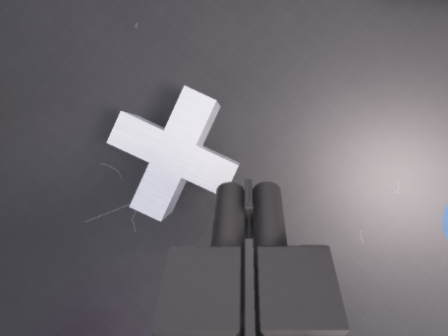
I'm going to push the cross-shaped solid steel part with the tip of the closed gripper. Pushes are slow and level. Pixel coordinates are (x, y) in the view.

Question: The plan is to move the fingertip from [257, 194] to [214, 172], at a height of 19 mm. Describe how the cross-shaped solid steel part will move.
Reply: It slides along with almost no turn.
